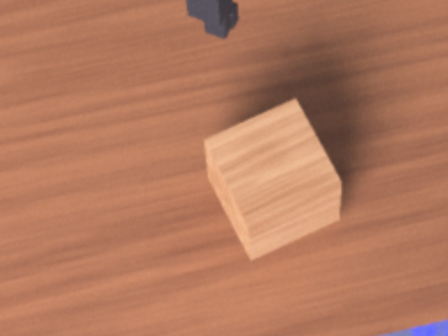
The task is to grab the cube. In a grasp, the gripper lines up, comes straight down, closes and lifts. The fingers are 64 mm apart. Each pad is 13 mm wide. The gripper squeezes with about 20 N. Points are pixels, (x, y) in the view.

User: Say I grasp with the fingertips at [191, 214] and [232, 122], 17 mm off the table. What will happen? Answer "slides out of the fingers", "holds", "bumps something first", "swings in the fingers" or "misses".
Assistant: slides out of the fingers
